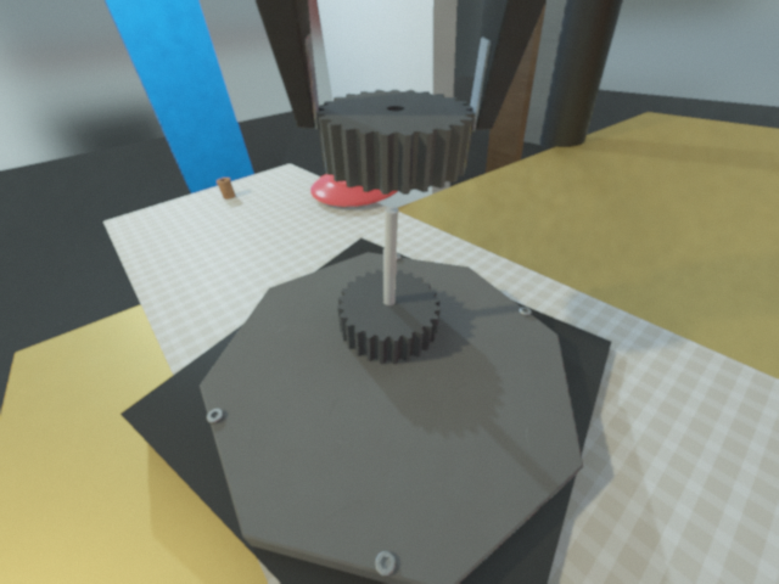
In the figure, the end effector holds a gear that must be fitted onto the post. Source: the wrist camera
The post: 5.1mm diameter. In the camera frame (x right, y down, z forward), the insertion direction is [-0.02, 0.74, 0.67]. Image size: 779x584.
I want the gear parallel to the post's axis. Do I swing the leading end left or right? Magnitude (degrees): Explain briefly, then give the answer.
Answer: Leading end at (394, 161)
10 mm back along its center line: (395, 130)
If it were straight, that would be at (395, 130)
The difference has a component of 0.6 px left
At about 3.19 px/mm, that's 0.6 / 3.19 = 0.2 mm
Its tail end leans asin(0.2 / 10) = 1° that way, so its leading end points right
=> left, 1°

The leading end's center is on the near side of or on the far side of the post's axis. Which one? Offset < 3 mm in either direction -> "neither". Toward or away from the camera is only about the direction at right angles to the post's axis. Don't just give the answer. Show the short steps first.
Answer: Leading end at (394, 161), post at (391, 209)
Gap along the axis ≈ 18.0 mm
Pushed straight on, it lands at (393, 210)
Its miss has a component of 0.0 px to the near side
Scale that way ≈ 1.35 px/mm
Offset = 0.0 / 1.35 = 0.0 mm
=> neither
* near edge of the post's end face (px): (391, 213)
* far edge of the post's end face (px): (391, 206)
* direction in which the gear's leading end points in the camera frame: [0.00, 0.74, 0.68]
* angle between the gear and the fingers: 1°
